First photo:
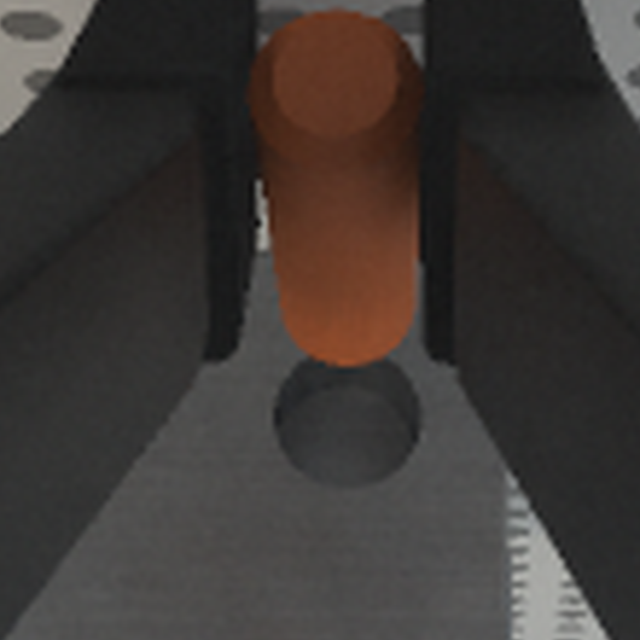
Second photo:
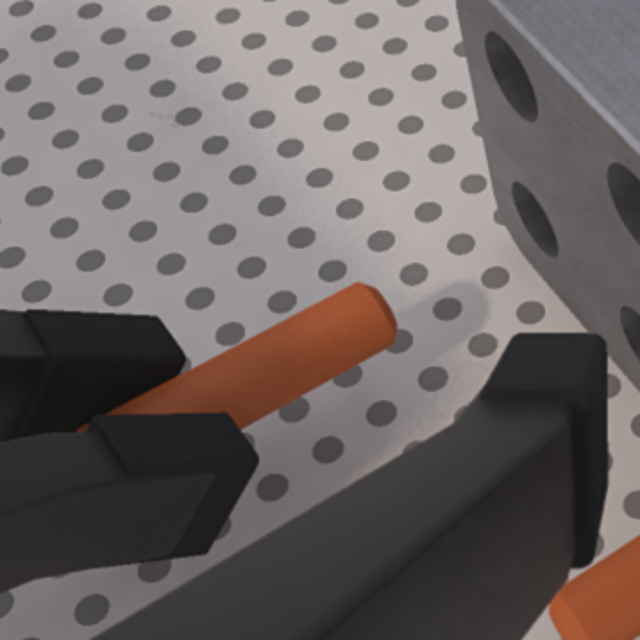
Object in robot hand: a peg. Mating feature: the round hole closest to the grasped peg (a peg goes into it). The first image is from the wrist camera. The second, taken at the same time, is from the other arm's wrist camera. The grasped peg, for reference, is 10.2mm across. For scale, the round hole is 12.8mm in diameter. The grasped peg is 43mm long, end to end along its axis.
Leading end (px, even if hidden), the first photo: x=348, y=305
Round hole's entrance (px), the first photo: x=347, y=416
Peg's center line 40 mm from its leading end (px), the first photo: x=336, y=100
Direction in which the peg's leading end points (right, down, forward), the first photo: [-0.01, 0.43, 0.90]
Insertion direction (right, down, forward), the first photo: [-0.06, 0.49, 0.87]
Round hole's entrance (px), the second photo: x=535, y=220
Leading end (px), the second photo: x=383, y=308
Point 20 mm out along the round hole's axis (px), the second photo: x=417, y=284
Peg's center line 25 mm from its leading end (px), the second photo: x=220, y=397
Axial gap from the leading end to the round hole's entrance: 26 mm
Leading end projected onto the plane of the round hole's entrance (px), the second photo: x=538, y=224
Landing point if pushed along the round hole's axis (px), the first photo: x=338, y=413
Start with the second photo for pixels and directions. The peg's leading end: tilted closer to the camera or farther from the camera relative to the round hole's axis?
Farther
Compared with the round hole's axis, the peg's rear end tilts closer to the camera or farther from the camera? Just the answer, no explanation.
Closer
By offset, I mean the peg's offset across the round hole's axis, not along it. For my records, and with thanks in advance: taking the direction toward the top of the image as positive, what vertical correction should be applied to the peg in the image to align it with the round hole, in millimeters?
+1 mm
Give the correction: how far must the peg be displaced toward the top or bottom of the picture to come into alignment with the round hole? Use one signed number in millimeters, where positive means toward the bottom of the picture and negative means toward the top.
-1 mm
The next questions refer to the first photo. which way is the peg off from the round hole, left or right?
left
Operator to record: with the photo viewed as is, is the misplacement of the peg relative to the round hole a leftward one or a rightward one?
Leftward
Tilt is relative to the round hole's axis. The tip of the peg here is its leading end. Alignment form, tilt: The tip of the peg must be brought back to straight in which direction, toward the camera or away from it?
The tip must be brought back 3.9° toward the camera.
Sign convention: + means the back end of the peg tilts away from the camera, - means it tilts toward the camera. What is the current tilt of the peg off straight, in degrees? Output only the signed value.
-3.9
